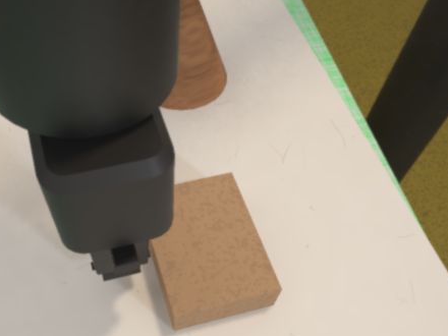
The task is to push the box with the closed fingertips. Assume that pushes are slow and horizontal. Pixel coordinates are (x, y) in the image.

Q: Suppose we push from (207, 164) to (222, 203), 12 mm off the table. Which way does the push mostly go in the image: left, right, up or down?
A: down

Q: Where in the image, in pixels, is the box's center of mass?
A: (204, 247)

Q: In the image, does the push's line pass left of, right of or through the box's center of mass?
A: Right of it

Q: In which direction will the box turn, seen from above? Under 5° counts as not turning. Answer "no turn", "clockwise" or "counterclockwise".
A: clockwise
